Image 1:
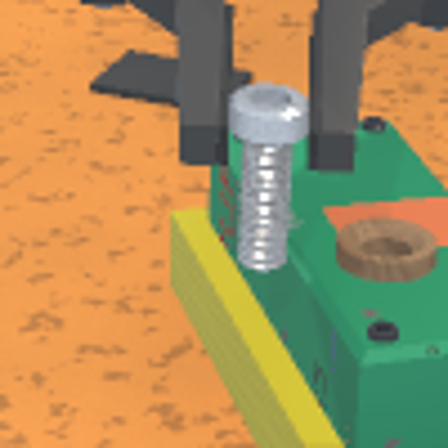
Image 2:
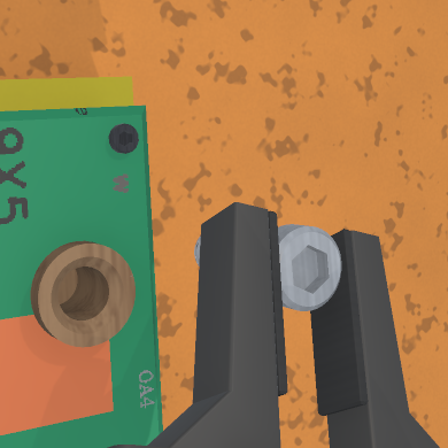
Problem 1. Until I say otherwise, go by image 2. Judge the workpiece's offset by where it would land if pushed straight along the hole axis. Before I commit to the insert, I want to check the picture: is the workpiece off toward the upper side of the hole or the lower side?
It's off toward the upper side in the picture.

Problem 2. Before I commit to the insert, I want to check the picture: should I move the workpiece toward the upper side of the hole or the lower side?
Move it toward the lower side in the picture.

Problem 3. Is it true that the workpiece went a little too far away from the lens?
Yes

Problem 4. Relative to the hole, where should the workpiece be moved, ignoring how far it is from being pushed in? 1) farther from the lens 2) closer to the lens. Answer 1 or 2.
2

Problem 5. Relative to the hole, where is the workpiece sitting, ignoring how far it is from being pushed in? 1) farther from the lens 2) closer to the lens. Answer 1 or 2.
1
